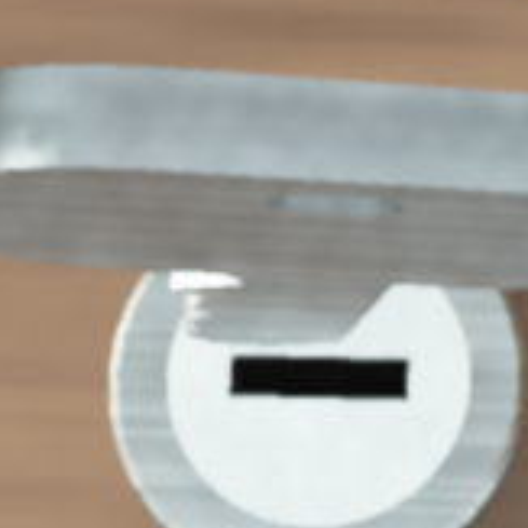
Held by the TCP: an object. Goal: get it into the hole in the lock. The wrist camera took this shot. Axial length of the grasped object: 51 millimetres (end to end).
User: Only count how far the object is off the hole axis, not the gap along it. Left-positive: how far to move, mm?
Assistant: -3 mm

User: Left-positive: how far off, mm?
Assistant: 3 mm

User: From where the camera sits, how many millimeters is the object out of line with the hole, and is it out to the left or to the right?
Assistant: 3 mm, to the left

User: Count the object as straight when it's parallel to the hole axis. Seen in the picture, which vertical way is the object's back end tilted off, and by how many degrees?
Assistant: Down, 6.9°

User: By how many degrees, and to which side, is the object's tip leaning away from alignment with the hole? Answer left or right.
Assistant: 7.6 degrees, left

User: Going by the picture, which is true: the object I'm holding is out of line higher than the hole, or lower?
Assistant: higher
